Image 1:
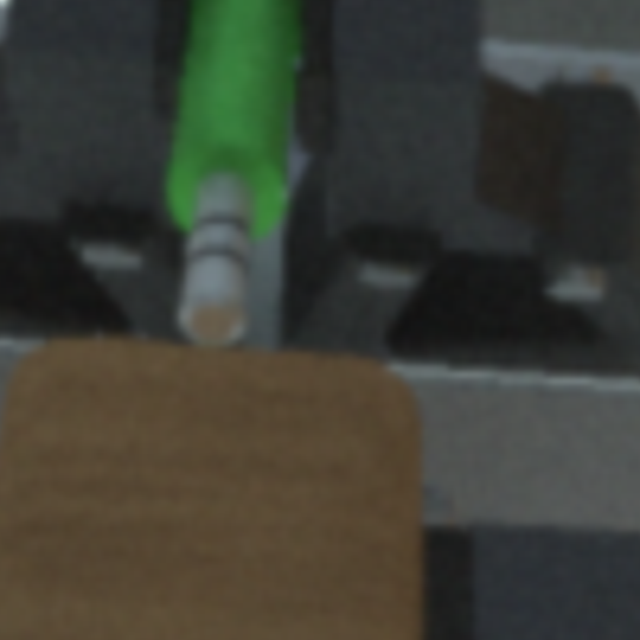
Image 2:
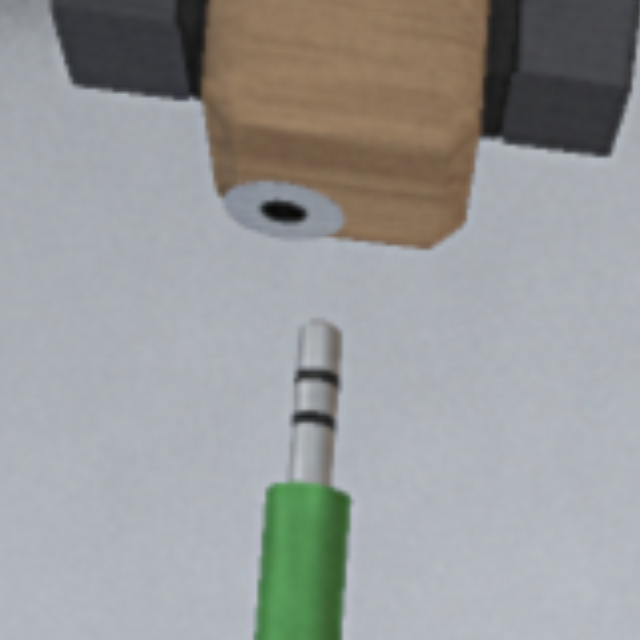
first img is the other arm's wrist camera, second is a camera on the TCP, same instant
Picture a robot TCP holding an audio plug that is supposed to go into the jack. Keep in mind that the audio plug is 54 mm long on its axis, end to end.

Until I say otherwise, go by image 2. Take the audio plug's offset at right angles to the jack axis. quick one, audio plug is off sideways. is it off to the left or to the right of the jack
to the right

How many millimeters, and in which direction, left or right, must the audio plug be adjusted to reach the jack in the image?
4 mm, left
